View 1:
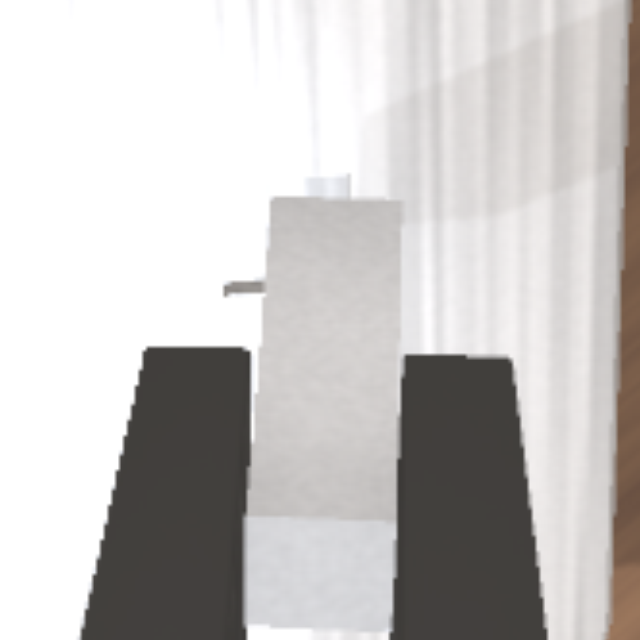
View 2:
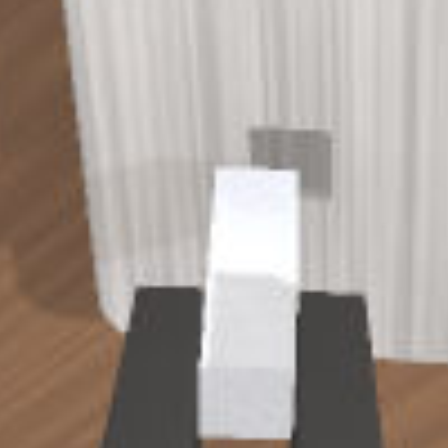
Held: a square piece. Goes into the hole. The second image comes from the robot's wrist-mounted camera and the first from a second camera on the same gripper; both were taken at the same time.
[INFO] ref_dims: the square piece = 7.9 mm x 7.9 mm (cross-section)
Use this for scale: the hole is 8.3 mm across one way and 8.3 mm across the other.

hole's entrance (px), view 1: [284, 236]
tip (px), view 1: [335, 251]
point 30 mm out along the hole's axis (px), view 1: [330, 529]
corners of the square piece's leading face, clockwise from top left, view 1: [271, 196], [402, 200], [397, 305], [269, 301]
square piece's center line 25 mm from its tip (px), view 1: [322, 516]
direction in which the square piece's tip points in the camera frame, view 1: [0.10, -0.62, 0.78]
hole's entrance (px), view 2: [290, 163]
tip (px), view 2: [256, 202]
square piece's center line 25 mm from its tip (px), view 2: [248, 367]
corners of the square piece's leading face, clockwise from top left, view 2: [215, 167], [298, 170], [295, 237], [215, 234]
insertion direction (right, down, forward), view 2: [0.22, -0.65, 0.73]
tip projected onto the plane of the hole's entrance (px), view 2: [263, 174]
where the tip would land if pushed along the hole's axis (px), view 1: [327, 211]
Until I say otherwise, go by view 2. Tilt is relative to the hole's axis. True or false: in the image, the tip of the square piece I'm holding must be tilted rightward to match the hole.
True
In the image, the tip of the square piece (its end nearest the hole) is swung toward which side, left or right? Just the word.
left
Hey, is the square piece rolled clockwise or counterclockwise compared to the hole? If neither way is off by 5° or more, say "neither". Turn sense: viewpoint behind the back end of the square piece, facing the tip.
neither
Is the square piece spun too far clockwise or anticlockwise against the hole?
clockwise
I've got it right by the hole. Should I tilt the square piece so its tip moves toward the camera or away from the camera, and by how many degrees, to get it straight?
Tip toward the camera, 4.0°
